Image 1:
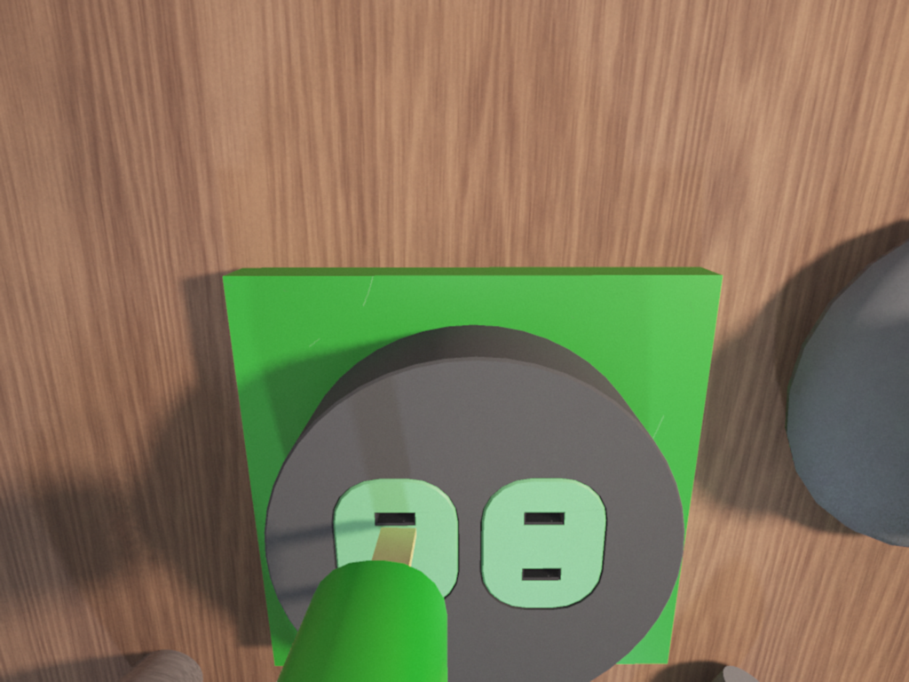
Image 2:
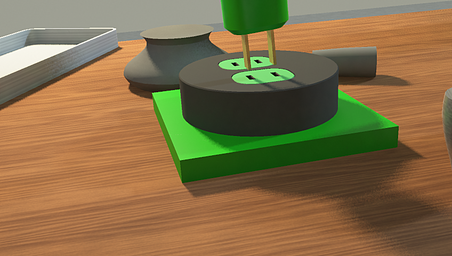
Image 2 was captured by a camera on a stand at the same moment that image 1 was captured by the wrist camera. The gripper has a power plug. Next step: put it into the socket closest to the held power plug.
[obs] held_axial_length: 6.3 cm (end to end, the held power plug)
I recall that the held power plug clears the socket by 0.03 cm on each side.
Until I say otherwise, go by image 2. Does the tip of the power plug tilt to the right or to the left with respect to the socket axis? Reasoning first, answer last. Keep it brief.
Tip at (260, 66)
20 mm back along its center line: (256, 25)
If it were straight, that would be at (259, 24)
The difference has a component of 2.7 px to the left
At about 2.14 px/mm, that's 2.7 / 2.14 = 1.3 mm
Its rear end leans asin(1.3 / 20) = 4° that way, so its tip points to the right
Final answer: right
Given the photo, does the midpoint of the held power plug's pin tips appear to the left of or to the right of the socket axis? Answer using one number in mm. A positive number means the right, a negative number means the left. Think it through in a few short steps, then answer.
Tip at (260, 66), socket at (263, 75)
Gap along the axis ≈ 4.6 mm
Pushed straight in, it lands at (261, 75)
Its miss has a component of 2.0 px to the left
Scale that way ≈ 2.07 px/mm
Offset = 2.0 / 2.07 = 1.0 mm
Final answer: -1.0
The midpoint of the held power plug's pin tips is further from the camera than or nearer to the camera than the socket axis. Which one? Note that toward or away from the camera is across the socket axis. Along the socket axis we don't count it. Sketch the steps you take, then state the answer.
Image 2: tip at (260, 66), socket at (263, 75)
Image 1: tip at (399, 561), socket at (396, 547)
Let g be the gap along the axis, d the offset away from image 2's camera, and s the offset to the right in image 2
s ≈ -1.0 mm
In image 2 it looks 4.7 mm out along the axis: 0.96 g + 0.27 d = 4.7
In image 1 it looks 1.1 mm across the axis (right is positive): 0.99 d - 0.12 s = 1.1
Solving: g = 4.6 mm, d = 1.0 mm
Final answer: further
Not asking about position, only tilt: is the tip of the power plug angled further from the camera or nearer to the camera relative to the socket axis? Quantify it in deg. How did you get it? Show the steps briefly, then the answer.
If it were straight, the power plug would be seen about 75° from end-on
It's seen about 73° from end-on
Its rear end leans 75 - 73 = 2° nearer to the camera, so its tip points further from the camera
Final answer: 2 deg further
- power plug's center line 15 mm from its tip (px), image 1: (387, 621)
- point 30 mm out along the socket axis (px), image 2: (260, 13)
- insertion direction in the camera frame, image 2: [0.06, 0.93, 0.36]
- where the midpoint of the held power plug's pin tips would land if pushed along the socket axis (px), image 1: (402, 544)
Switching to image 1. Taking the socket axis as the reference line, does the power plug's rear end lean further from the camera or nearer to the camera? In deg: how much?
4 deg nearer
